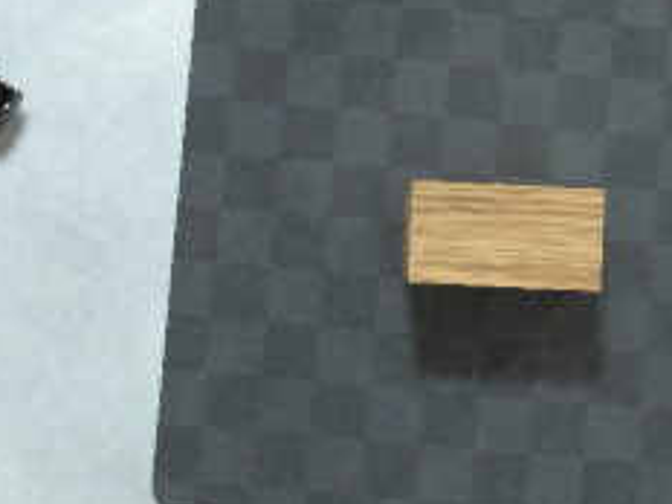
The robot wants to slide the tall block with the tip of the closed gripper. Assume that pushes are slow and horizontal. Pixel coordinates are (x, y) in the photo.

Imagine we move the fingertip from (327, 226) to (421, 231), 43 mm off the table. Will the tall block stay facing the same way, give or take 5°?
Yes

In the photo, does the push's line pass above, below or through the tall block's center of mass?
Through it

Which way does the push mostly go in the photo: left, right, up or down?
right
